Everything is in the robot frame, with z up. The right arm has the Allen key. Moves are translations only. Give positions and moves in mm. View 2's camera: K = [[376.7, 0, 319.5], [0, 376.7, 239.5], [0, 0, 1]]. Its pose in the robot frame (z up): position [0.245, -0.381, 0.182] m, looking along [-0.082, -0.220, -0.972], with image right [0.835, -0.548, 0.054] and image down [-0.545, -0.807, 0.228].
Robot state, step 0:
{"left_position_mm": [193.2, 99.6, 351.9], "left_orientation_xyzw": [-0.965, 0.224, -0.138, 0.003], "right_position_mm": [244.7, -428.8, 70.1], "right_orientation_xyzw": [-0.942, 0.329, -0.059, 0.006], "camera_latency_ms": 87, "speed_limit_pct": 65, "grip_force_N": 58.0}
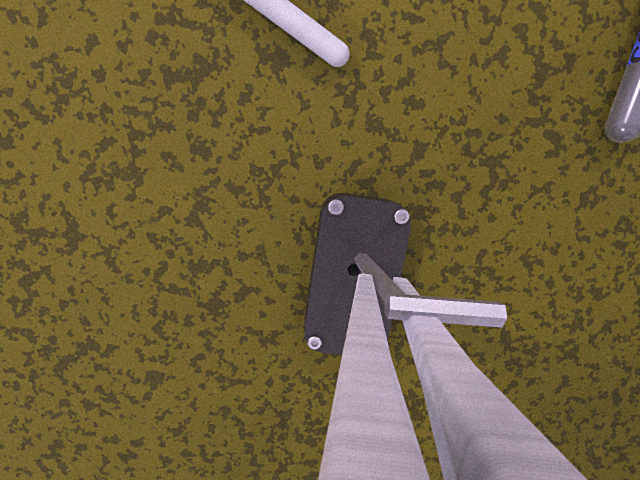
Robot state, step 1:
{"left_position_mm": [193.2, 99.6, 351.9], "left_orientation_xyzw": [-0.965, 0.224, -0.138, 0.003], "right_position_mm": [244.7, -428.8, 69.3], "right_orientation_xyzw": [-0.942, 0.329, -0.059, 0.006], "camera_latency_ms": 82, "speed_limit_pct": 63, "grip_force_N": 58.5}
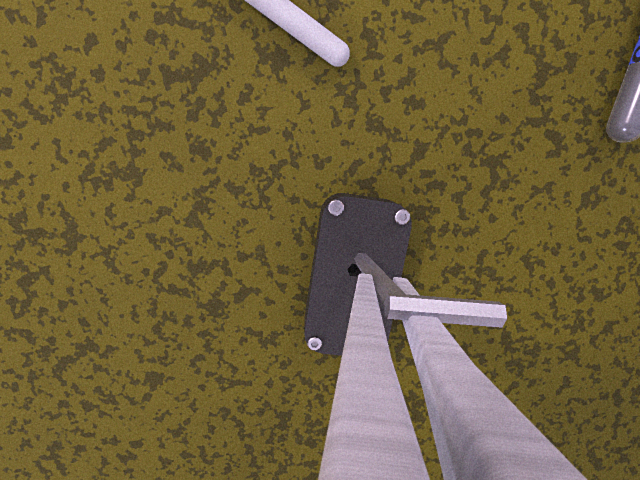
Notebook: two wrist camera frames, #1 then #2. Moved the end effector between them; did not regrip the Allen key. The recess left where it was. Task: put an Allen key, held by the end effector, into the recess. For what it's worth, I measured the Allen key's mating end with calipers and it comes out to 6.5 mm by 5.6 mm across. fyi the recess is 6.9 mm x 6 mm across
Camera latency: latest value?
82 ms
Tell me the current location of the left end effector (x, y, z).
[193.2, 99.6, 351.9]
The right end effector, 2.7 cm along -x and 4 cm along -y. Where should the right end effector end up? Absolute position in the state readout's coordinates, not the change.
[217.7, -468.8, 69.3]
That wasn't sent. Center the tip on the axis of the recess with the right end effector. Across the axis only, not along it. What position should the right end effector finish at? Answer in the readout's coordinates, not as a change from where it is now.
[239.1, -434.7, 69.3]
